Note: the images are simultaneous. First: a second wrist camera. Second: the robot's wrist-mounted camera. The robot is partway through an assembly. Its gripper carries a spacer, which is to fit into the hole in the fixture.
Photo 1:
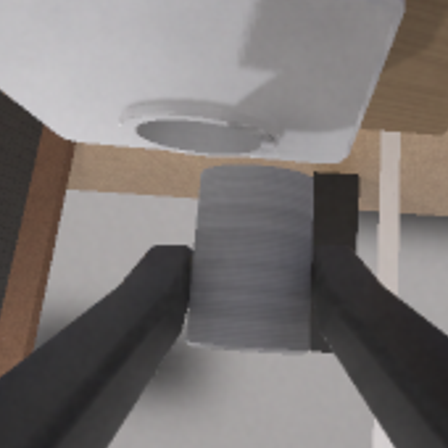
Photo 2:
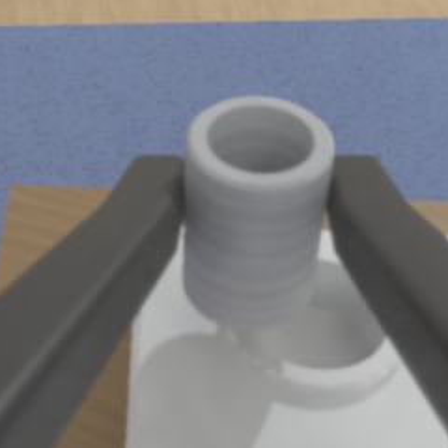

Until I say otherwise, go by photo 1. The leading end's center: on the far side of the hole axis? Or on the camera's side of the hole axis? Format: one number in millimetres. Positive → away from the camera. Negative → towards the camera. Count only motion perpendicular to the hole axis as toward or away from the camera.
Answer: -1

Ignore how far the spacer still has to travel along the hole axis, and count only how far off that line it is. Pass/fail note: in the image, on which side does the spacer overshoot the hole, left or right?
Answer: Right

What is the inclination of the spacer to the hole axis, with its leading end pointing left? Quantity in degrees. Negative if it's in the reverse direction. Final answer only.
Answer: 2

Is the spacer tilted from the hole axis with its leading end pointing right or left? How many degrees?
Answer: left, 2°

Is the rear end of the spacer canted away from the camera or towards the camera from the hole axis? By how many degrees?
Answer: towards, 1°

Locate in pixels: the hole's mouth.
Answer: [198, 138]

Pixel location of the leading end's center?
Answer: [257, 177]

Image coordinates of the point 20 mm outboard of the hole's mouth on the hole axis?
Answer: [185, 240]

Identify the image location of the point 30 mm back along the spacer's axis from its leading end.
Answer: [246, 343]

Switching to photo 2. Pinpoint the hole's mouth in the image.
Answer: [316, 310]

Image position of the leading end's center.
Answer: [248, 279]

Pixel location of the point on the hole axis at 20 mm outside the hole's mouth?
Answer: [333, 227]

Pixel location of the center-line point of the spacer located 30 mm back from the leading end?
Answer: [260, 142]

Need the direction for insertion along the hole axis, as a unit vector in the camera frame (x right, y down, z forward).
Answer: [-0.10, 0.79, 0.61]

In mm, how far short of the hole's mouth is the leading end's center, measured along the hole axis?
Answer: 7 mm

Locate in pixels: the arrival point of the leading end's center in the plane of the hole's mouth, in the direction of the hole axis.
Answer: [244, 306]

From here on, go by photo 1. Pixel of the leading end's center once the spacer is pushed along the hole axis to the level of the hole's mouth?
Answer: [260, 144]

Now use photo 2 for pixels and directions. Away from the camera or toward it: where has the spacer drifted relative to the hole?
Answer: Toward it

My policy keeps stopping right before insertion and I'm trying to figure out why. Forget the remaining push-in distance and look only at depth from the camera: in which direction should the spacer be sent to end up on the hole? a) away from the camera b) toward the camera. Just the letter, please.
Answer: a
